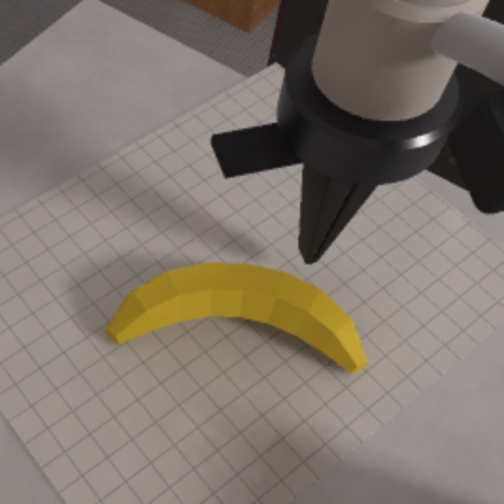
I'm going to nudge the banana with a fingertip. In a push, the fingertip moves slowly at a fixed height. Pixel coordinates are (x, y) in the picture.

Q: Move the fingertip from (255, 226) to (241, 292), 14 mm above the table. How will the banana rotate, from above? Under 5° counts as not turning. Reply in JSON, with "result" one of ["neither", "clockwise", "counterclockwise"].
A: {"result": "neither"}

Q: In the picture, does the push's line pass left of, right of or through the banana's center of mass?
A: Through it

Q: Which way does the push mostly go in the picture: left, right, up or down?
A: down
